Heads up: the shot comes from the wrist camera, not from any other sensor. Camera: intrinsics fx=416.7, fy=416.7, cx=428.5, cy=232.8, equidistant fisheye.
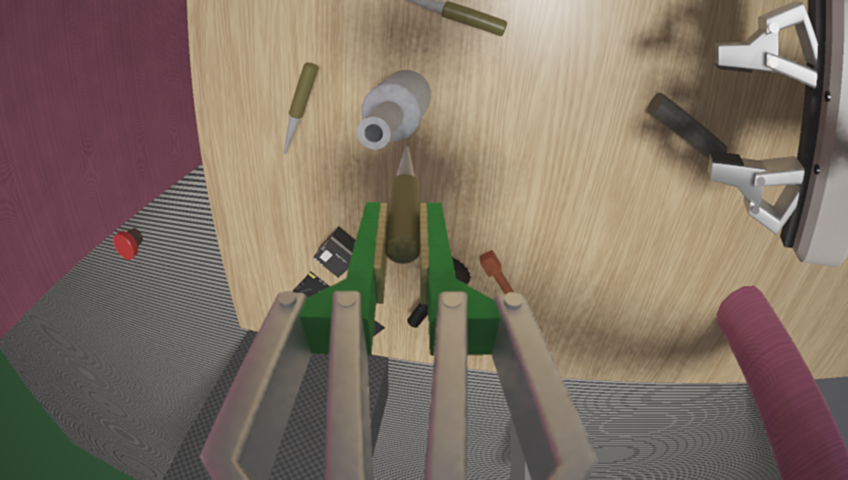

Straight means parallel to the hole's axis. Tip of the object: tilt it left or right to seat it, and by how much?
Right by 9°
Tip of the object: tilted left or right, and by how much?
Left by 9°
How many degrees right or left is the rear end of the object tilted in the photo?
9° right.
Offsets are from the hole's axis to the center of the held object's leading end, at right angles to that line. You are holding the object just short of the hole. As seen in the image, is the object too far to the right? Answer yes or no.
Yes
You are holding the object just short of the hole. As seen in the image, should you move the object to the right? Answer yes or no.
No
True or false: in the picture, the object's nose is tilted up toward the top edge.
True
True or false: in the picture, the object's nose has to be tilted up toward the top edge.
False
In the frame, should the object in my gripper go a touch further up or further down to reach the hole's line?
up
